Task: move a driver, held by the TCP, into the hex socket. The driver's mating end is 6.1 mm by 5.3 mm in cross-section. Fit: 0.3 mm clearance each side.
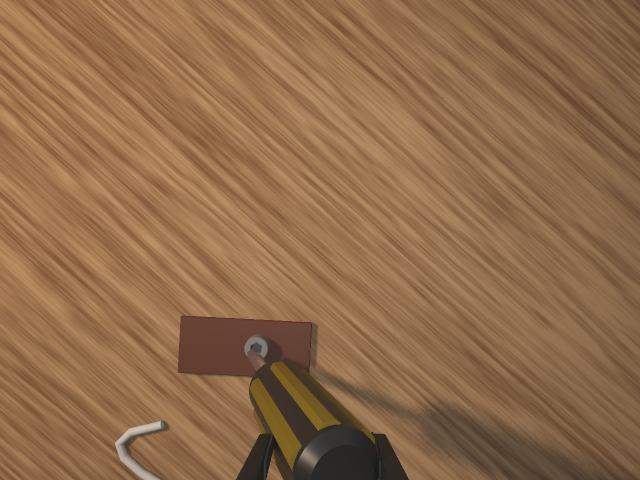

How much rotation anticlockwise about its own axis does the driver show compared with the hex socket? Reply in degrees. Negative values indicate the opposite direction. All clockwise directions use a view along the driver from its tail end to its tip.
3
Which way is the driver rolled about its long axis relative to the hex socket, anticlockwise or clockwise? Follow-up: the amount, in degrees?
3 degrees anticlockwise
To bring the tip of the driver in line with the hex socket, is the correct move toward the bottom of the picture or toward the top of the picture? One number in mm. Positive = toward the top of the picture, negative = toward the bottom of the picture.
1
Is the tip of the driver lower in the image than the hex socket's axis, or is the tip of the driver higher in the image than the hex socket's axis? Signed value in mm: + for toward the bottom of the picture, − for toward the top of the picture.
1
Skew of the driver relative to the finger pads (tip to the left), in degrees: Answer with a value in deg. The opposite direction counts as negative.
18
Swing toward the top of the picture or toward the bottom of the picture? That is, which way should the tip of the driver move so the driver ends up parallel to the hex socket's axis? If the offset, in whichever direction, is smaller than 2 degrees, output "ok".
ok
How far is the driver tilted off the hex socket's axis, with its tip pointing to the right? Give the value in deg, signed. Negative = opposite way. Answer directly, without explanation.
-18
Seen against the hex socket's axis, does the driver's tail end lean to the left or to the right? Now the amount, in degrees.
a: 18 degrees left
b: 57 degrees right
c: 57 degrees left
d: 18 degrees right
d
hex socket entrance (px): x=256, y=349
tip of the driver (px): x=252, y=354
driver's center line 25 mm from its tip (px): x=261, y=366
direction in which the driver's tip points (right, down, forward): [-0.31, 0.01, 0.95]
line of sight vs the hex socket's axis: 15 degrees
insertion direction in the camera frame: [0.00, 0.00, 1.00]
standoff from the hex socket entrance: 8 mm
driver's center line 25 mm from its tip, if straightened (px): x=244, y=367
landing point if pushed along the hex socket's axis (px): x=255, y=350
